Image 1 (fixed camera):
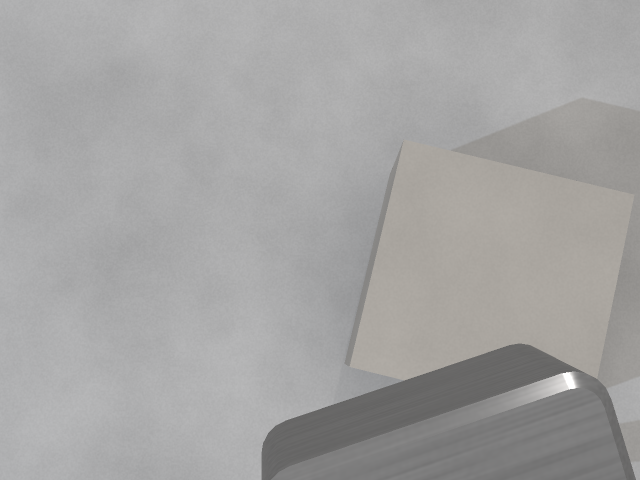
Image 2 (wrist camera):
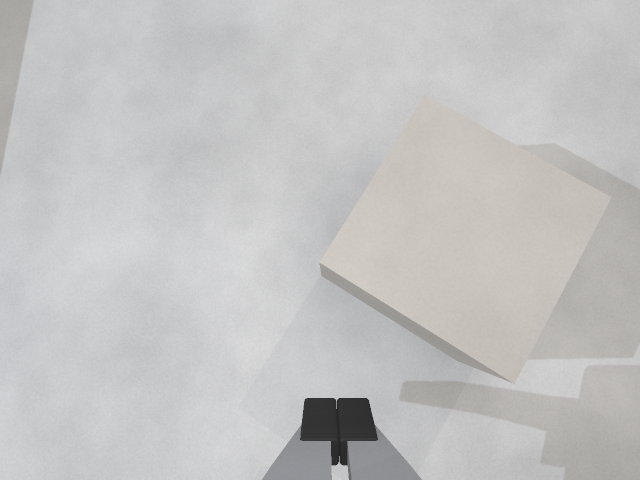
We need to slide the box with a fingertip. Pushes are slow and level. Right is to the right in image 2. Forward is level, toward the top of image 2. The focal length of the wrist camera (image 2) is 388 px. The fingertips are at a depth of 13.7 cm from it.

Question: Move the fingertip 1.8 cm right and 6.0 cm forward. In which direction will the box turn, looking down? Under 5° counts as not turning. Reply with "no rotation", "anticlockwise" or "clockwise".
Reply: clockwise

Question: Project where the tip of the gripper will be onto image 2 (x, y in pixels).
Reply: [384, 241]

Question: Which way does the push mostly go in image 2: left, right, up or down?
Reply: up

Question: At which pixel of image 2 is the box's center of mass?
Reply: [442, 243]

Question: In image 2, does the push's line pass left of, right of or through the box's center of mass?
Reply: Left of it
